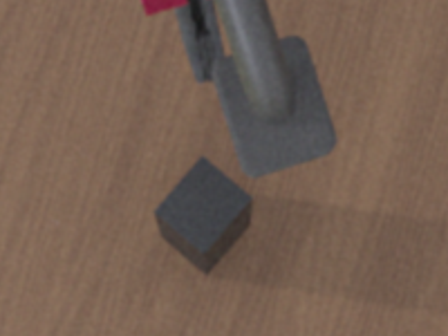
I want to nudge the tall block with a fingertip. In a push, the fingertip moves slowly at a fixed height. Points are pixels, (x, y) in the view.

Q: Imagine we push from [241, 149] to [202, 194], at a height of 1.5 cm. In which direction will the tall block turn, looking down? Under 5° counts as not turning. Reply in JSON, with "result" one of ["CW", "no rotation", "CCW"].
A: {"result": "CCW"}
